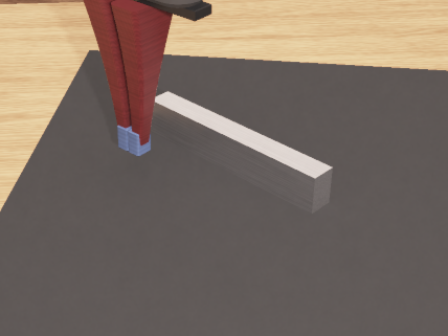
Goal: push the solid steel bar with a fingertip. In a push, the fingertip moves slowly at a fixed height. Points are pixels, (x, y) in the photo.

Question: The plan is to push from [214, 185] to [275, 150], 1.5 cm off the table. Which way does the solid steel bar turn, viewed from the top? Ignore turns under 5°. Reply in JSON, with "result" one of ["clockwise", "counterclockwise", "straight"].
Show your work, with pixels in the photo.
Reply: In the photo, it goes mostly right.
The center of mass is at [234, 148].
The push's line passes below the center of mass.
Pushing right, below the center of mass, turns it counterclockwise.
Answer: {"result": "counterclockwise"}
